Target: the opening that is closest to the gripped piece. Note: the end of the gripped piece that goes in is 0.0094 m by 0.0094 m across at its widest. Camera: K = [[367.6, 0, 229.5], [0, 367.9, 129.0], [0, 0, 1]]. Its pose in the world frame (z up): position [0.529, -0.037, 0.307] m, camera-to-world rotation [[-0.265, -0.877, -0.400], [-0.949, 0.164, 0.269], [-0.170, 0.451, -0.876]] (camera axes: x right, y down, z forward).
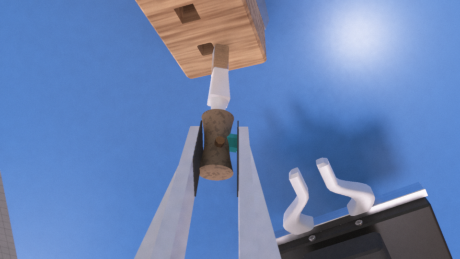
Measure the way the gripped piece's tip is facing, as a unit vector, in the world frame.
[0.49, 0.00, -0.87]
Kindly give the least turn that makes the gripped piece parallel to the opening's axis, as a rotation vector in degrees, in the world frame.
[0, -4, 0]
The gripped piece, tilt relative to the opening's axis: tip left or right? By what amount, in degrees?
right, 1°
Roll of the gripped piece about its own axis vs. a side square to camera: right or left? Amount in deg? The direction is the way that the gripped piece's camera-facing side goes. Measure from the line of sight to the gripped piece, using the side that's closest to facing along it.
right, 11°
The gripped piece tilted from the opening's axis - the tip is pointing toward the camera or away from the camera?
away
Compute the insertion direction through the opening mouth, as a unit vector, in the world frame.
[0.55, 0.00, -0.84]
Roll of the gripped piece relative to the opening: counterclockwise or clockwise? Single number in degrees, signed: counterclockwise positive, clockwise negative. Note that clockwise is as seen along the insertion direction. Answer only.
-32
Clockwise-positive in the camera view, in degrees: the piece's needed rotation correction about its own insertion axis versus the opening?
-32°
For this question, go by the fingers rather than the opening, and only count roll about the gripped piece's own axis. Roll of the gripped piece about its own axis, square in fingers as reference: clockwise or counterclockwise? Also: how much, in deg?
clockwise, 14°
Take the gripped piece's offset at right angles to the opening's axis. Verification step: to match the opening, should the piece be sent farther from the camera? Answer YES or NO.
YES
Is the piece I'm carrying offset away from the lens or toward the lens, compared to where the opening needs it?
It's offset toward the lens.
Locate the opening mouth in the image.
[206, 49]
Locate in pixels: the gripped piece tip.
[220, 49]
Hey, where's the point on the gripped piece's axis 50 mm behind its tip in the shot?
[218, 111]
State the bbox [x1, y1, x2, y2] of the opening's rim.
[196, 42, 216, 56]
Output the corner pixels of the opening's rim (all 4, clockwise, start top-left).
[196, 45], [211, 42], [216, 52], [202, 56]
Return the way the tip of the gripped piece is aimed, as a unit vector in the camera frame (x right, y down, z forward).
[0.02, -0.83, 0.56]
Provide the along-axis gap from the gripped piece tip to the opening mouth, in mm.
1.4 mm
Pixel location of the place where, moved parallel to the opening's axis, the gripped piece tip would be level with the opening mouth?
[220, 48]
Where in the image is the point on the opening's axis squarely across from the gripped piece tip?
[206, 50]
